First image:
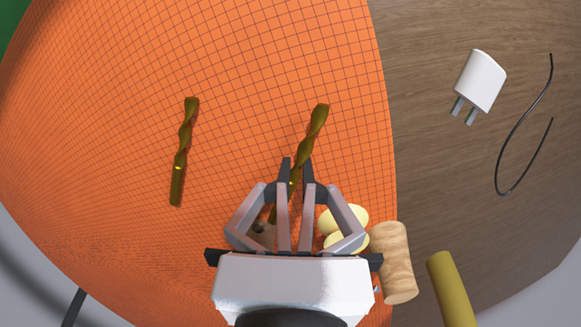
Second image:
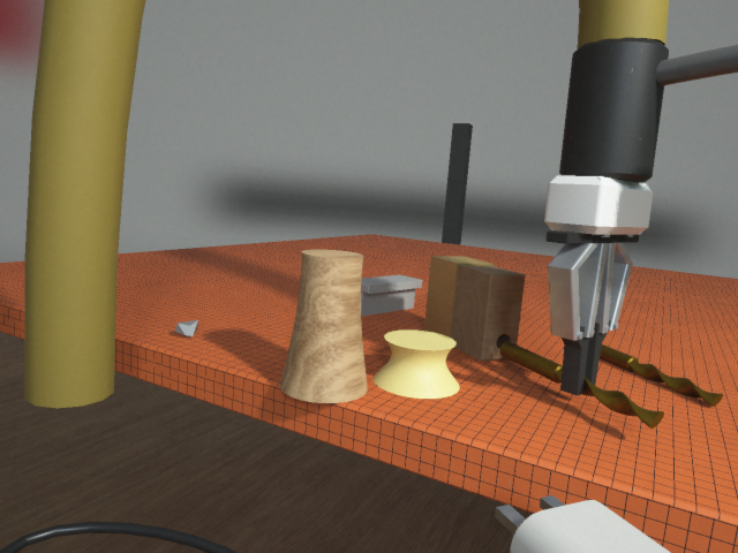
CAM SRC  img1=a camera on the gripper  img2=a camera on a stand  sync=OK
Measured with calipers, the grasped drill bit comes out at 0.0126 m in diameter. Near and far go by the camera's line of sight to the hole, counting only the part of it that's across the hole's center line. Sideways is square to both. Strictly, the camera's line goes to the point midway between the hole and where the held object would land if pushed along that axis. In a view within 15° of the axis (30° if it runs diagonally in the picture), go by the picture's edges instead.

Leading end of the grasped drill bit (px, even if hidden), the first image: [273, 221]
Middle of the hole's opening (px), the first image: [257, 227]
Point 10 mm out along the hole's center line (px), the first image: [260, 222]
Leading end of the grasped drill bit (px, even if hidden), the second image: [505, 348]
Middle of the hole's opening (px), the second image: [503, 342]
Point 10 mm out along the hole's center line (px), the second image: [511, 345]
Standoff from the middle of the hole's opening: 17.5 mm
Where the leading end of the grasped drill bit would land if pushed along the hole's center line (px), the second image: [491, 342]
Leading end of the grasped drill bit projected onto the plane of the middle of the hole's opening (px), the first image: [268, 231]
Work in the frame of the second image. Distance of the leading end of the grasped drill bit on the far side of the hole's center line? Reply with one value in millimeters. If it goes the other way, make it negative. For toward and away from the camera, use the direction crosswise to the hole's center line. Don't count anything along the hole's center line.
-11.8
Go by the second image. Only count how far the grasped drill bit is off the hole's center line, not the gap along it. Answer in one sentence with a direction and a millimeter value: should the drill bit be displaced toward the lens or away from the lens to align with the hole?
It should be displaced 11.8 mm away from the lens.
